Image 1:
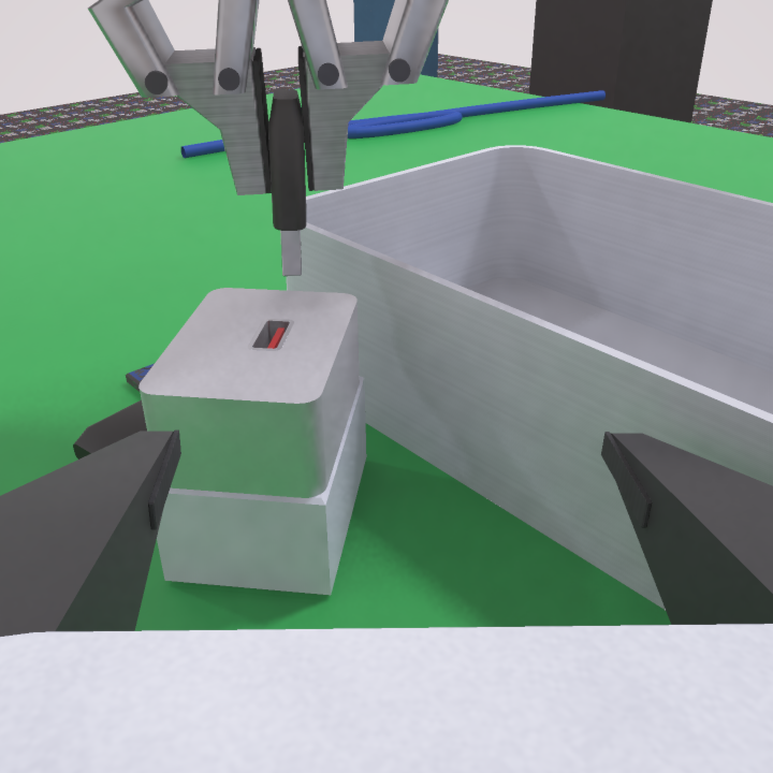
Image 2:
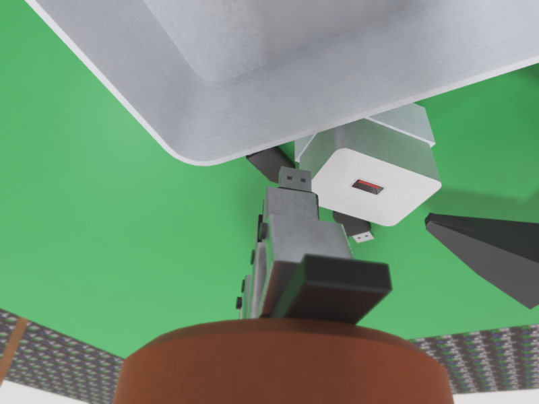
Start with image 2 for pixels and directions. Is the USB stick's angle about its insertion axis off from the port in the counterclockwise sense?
Yes.
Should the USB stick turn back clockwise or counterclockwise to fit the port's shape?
clockwise
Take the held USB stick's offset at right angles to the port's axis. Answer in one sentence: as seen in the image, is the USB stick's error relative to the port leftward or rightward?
Its error is leftward.
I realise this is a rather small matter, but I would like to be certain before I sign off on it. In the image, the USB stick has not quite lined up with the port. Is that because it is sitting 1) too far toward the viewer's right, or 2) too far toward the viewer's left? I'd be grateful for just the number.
2
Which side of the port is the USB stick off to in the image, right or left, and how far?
Left, 28 mm
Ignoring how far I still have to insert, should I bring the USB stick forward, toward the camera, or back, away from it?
I should bring it back.
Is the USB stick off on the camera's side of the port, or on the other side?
the camera's side
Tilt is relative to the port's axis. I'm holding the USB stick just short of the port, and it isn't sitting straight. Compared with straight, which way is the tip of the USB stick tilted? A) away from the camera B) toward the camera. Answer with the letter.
A
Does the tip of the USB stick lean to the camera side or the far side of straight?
It leans to the far side, by 2°.
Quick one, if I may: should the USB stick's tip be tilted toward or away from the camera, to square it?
Toward
